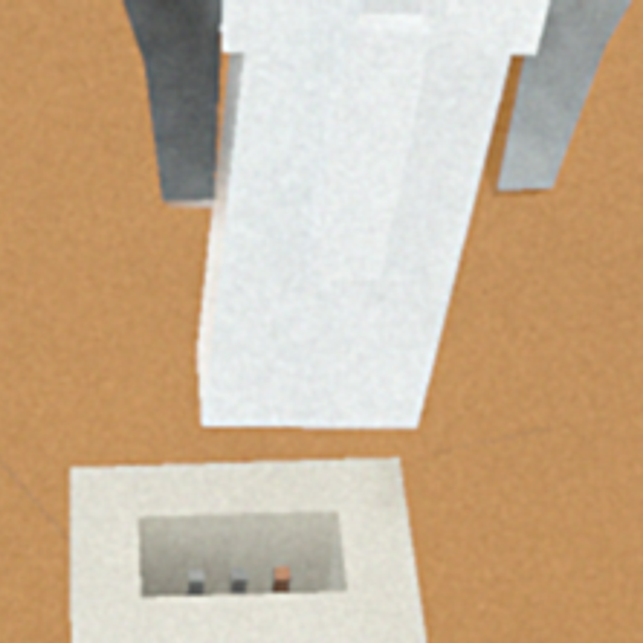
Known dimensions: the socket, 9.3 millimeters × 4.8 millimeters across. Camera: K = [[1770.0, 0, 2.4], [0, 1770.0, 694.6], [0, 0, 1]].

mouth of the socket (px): (240, 553)
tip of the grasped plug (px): (304, 394)
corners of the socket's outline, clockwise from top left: (137, 516), (338, 510), (348, 592), (140, 597)
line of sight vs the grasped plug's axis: 47°
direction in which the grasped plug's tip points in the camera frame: [0.01, 0.59, 0.81]
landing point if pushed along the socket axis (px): (291, 509)
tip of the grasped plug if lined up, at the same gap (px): (248, 440)

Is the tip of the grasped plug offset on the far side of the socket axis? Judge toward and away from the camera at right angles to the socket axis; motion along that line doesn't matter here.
yes

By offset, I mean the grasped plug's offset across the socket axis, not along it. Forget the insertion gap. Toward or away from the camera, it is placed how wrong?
Too far away from the camera

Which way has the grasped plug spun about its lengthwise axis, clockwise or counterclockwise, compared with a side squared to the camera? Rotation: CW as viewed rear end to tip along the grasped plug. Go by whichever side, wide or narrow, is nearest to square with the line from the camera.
counterclockwise

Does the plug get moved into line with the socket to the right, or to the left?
left

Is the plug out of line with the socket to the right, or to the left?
right

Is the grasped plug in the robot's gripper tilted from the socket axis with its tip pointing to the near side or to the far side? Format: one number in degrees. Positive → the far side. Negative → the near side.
-2

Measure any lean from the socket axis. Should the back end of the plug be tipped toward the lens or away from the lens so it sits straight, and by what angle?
Toward the lens, 2°

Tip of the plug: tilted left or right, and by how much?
Left by 3°

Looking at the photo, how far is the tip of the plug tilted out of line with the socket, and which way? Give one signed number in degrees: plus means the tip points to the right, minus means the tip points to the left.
-3°
